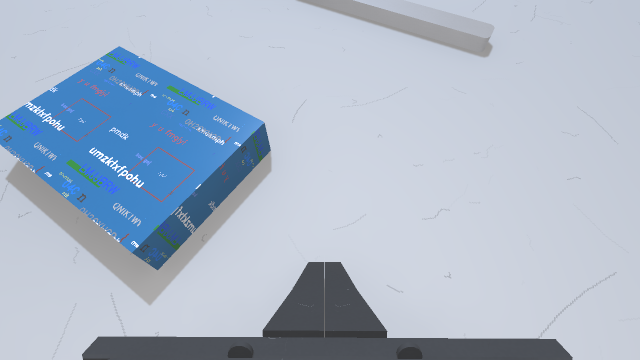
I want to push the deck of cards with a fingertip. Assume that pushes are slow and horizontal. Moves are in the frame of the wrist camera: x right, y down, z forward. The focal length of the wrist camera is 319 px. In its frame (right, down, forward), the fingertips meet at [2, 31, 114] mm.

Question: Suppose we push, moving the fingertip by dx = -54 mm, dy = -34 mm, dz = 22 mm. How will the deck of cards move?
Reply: It slides along with almost no turn.
